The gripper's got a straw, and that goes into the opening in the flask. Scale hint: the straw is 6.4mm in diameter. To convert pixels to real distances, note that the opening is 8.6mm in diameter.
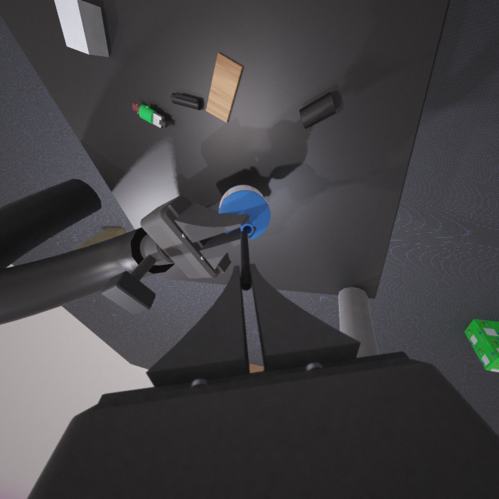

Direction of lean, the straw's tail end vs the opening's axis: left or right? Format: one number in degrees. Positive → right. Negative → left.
-3
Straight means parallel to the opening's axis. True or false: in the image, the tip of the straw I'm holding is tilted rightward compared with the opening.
True
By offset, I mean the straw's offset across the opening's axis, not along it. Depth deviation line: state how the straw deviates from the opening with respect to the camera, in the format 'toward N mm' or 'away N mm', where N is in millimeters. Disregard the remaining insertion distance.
away 2 mm
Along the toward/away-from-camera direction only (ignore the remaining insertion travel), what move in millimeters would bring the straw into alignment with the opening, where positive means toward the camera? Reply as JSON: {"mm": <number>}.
{"mm": 2}
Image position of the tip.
(244, 233)
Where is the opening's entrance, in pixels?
(247, 229)
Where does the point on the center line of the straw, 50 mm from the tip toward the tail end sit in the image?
(245, 263)
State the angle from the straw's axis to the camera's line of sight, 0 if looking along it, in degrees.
25°
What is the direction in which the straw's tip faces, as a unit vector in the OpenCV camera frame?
[-0.04, -0.49, 0.87]
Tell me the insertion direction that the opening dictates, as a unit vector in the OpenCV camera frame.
[-0.09, -0.48, 0.87]
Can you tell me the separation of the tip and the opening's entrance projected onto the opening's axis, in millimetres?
3 mm
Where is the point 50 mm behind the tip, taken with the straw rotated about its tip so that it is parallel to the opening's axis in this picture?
(248, 263)
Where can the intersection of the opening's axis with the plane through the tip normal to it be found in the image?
(247, 231)
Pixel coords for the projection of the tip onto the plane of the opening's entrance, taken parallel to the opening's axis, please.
(243, 232)
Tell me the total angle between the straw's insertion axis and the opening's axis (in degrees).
3°
